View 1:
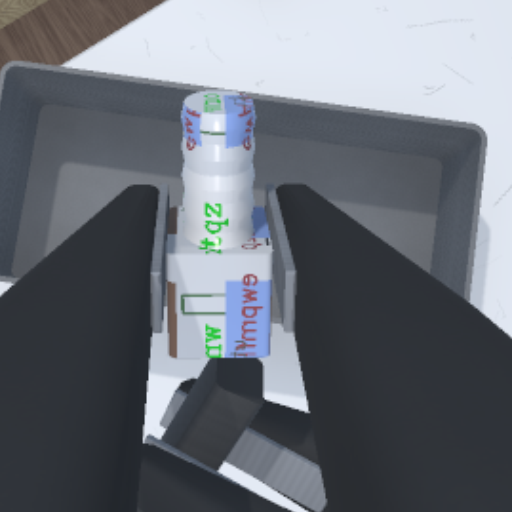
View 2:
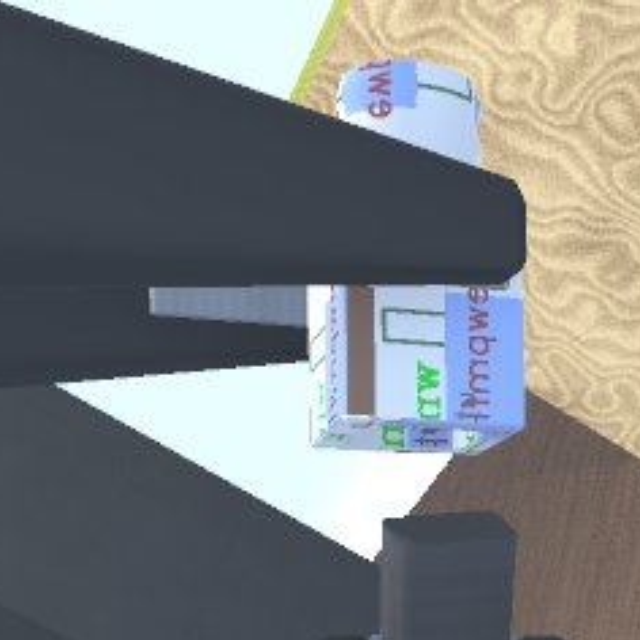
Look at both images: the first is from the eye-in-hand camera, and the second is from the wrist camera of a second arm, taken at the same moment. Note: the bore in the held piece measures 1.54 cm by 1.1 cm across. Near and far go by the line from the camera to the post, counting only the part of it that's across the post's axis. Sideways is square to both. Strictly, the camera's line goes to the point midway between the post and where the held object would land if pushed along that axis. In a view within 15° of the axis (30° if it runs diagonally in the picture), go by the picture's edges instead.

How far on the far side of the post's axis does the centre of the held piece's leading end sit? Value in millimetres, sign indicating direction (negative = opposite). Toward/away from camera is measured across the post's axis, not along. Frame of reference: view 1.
-4.5
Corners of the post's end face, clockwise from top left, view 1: (218, 340), (263, 360), (264, 406), (215, 385)

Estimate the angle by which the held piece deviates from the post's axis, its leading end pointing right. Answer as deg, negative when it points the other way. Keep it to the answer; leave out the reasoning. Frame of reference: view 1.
27

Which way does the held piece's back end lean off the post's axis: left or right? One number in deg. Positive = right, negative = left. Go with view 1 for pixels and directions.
-27
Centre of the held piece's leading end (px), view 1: (218, 327)
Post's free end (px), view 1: (240, 372)
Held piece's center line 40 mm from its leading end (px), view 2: (409, 115)

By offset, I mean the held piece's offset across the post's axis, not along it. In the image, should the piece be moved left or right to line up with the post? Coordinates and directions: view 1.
Right
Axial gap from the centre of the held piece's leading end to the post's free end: 8.5 mm
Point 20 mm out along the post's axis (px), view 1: (289, 295)
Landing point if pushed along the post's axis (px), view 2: (412, 504)
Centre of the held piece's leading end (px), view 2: (414, 438)
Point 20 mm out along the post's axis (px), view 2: (455, 357)
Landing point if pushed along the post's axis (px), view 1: (198, 360)
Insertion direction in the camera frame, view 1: [-0.44, 0.80, 0.41]
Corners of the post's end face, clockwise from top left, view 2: (378, 517), (493, 509), (522, 537), (400, 546)
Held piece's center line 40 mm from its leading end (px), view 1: (218, 122)

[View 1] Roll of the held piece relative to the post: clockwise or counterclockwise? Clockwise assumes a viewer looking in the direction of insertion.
Counterclockwise

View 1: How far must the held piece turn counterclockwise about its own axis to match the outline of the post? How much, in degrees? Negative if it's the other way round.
-2
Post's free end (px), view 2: (448, 527)

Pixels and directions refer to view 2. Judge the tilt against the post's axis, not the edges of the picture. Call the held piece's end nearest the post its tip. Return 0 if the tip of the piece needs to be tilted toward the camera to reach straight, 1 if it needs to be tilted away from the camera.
1
